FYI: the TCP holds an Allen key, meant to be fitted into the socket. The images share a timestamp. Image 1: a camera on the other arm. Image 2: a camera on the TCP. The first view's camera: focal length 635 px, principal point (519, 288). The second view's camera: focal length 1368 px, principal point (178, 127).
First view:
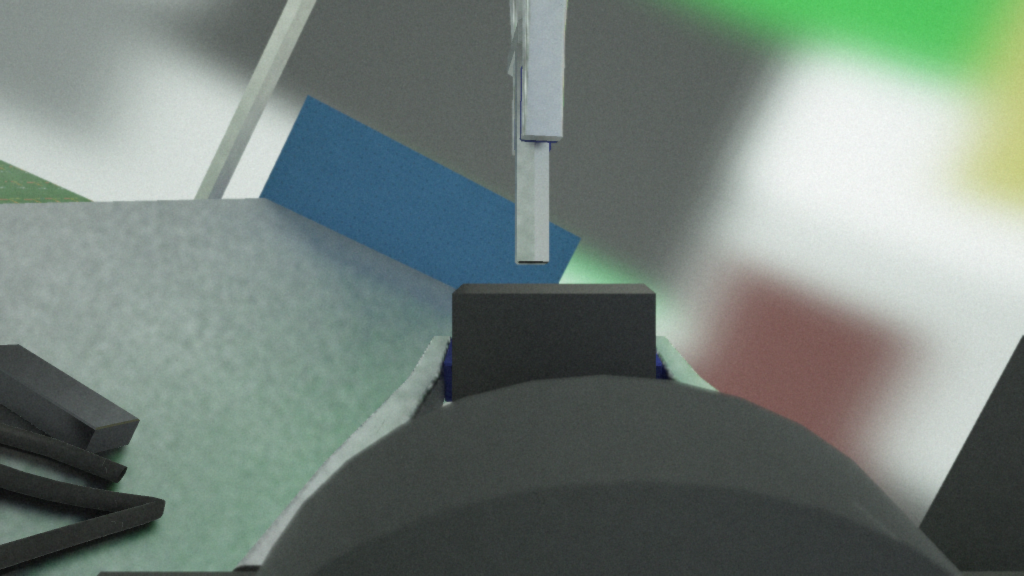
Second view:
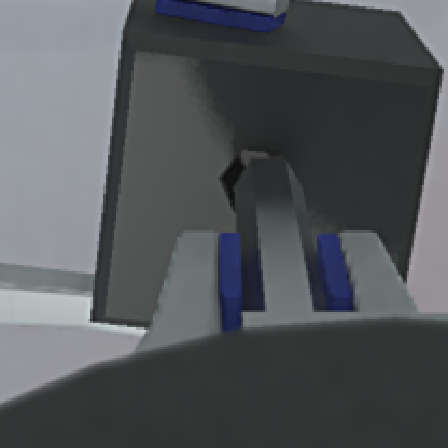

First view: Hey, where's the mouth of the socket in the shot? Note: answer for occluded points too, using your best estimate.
(536, 284)
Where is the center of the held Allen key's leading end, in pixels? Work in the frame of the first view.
(531, 264)
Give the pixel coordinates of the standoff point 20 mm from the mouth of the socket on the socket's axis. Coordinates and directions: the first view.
(536, 202)
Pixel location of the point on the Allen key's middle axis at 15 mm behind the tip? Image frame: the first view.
(531, 203)
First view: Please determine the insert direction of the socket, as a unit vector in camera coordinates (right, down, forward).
[0.00, 1.00, 0.00]
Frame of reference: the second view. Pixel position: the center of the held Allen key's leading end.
(267, 185)
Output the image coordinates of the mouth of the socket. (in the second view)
(257, 182)
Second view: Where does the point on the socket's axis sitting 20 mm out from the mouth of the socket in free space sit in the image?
(262, 229)
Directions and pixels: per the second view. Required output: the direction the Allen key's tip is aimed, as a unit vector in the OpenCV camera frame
[0.02, -0.26, 0.97]
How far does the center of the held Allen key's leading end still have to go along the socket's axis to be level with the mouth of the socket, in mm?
5.0 mm
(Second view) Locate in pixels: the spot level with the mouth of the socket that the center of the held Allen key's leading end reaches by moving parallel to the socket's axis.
(266, 174)
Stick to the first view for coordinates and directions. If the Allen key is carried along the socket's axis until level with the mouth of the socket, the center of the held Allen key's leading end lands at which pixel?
(531, 284)
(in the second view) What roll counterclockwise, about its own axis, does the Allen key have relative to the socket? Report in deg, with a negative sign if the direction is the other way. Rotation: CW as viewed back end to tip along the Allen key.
7
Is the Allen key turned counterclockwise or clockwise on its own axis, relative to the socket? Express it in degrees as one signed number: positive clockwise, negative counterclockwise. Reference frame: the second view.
-7
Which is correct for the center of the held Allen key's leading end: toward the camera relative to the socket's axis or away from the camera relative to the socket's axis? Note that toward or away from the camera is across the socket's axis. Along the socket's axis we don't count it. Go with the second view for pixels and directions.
Toward
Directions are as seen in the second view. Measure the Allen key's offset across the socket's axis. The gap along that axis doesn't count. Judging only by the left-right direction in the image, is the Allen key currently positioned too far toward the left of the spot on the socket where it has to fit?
No
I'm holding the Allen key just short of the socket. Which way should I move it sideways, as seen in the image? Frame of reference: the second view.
Left.
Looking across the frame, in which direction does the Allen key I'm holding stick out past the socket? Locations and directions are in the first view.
To the left.
